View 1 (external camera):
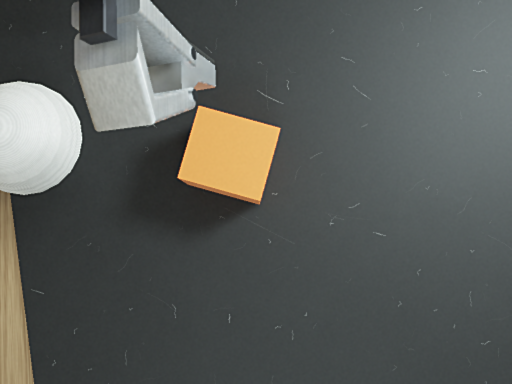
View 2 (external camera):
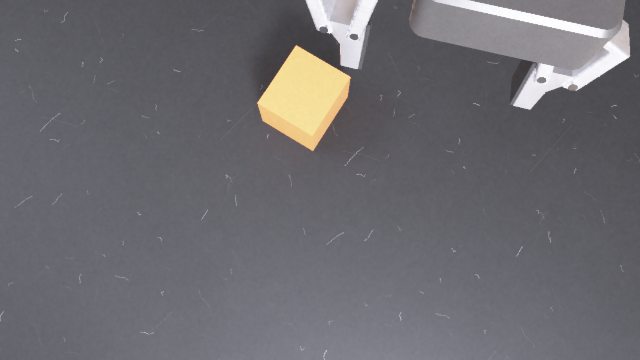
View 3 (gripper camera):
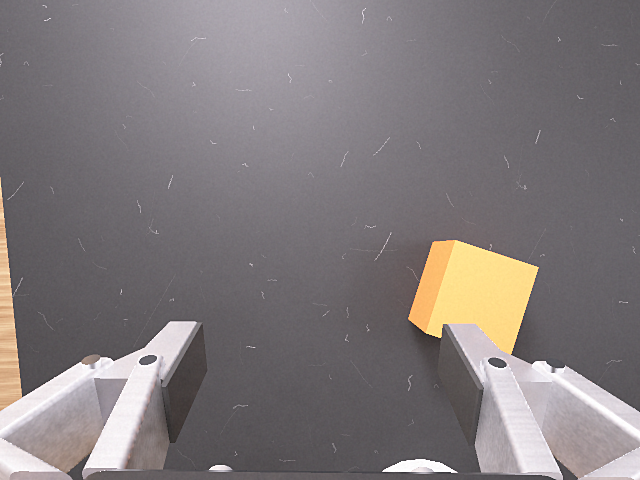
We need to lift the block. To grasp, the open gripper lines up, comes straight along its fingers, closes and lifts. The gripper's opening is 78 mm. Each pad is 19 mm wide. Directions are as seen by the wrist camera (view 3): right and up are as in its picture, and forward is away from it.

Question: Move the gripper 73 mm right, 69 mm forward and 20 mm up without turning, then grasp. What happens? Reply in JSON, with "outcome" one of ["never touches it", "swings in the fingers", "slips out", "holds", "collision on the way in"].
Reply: {"outcome": "holds"}

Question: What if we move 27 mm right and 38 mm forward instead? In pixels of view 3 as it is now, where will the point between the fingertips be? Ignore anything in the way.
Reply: (384, 323)

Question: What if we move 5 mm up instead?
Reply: (322, 331)

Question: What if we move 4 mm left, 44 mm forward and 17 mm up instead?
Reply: (312, 281)
